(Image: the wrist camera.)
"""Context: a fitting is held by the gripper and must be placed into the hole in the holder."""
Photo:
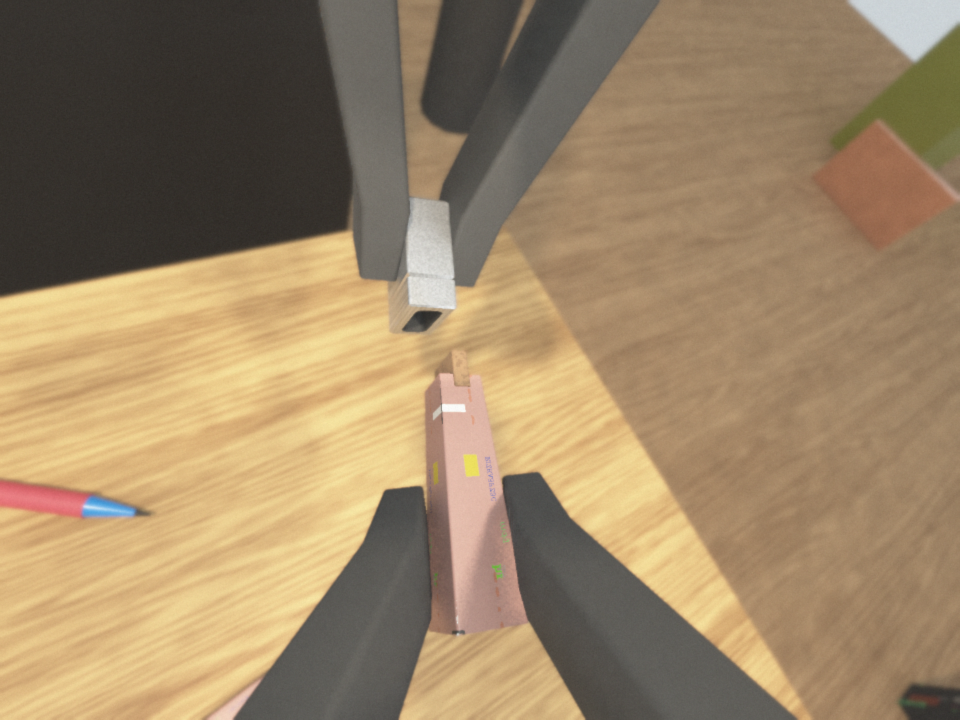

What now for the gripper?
Swing the fitting's rear end 10° away from the viewer, pivoting on its tip. Shift the fitting 6 mm to the left and 3 mm toward the viewer. Then push it straight in.

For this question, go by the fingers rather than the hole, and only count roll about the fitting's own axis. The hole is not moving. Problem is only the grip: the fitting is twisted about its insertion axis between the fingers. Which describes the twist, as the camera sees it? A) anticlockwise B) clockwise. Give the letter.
B

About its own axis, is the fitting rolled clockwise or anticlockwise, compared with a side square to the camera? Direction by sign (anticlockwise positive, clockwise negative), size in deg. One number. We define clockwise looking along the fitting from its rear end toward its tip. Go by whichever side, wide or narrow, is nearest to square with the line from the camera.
-22

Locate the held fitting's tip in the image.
(449, 361)

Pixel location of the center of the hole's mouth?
(421, 322)

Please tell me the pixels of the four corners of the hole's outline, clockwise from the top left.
(418, 310), (442, 311), (423, 332), (401, 331)

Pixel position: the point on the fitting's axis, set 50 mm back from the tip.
(473, 593)

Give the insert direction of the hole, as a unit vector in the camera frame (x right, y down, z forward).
[-0.08, -0.97, 0.24]

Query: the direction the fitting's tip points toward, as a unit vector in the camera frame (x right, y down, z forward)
[-0.11, -0.91, 0.41]

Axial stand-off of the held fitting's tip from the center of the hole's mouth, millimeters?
9 mm

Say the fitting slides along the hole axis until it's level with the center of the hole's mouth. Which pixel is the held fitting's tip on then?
(447, 324)

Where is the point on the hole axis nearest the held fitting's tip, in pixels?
(423, 360)
